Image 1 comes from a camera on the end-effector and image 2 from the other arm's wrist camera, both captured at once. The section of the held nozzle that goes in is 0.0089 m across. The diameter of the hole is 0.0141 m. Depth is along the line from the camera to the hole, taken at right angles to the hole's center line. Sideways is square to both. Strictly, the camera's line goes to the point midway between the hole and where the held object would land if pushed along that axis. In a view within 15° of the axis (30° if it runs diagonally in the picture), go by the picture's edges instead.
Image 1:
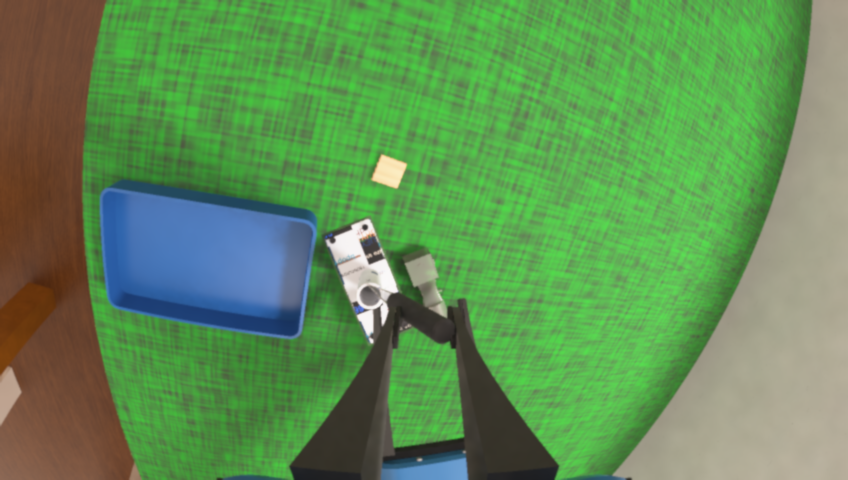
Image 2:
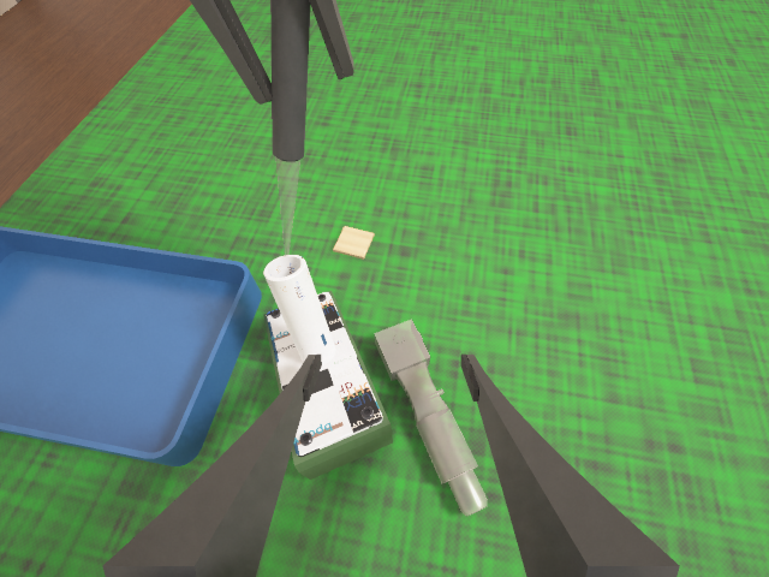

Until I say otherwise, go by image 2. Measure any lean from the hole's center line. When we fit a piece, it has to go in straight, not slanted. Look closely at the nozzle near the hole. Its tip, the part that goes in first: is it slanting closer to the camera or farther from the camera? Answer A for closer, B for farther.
B
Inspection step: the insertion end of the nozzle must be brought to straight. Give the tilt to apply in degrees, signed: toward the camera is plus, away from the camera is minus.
7.8°
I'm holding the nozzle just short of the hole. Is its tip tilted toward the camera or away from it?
Away from the camera.
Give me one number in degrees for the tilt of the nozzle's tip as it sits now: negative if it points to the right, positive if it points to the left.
+16.6°
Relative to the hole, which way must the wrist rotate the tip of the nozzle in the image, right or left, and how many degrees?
Right, 16.6 degrees
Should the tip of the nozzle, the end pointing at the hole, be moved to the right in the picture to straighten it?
Yes
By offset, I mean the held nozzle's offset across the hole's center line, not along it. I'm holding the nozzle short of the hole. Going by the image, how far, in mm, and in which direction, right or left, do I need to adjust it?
2.7 mm, left
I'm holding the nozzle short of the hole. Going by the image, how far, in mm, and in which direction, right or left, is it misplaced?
2.7 mm, right
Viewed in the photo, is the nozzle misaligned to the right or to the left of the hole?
Right
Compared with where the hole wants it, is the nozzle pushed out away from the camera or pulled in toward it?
Pushed out
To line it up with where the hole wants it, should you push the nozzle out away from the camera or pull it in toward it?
Pull in
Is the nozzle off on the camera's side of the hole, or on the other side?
the other side
